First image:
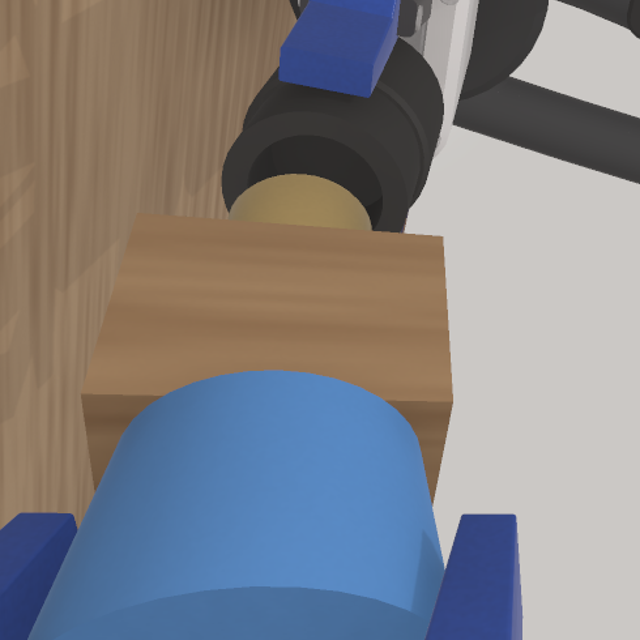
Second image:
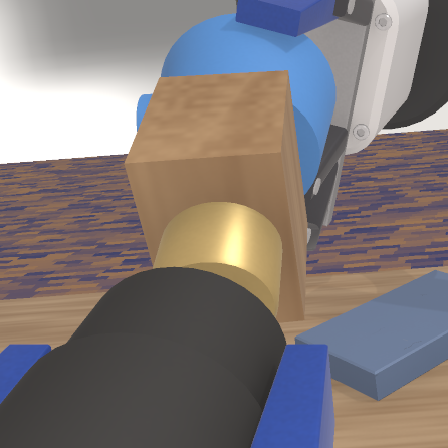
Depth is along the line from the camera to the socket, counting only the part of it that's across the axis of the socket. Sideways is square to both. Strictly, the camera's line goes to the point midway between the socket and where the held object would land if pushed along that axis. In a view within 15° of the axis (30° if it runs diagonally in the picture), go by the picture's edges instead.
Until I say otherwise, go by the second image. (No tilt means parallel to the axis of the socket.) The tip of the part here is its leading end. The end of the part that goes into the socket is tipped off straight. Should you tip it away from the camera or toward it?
toward

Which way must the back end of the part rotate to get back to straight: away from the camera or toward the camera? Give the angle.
Away from the camera, 4°

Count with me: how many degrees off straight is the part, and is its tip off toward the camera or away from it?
4 degrees, away from the camera.

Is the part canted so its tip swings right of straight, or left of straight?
Right

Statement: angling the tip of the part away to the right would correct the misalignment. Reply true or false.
false
